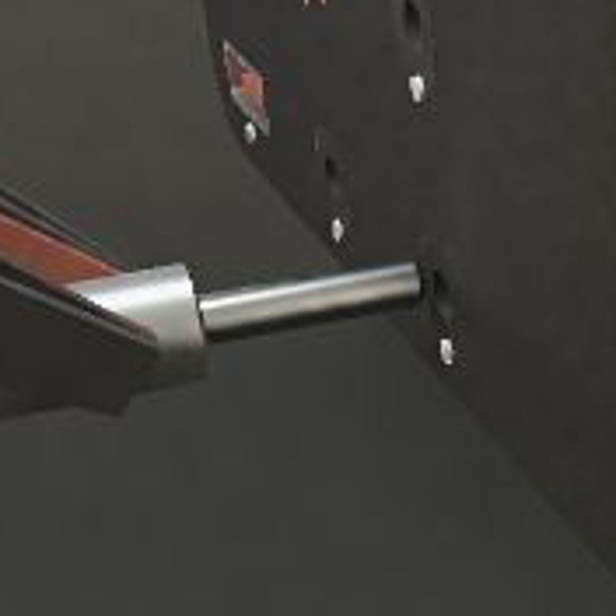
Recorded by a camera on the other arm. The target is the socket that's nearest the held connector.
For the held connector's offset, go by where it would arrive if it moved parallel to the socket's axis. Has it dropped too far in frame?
No
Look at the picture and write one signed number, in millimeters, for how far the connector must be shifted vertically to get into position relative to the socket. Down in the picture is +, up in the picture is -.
+1.6 mm
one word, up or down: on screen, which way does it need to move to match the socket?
down
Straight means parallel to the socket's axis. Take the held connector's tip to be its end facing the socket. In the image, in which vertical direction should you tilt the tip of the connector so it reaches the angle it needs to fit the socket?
Up
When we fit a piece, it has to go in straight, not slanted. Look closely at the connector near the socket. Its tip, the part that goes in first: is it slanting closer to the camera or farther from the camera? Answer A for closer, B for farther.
A
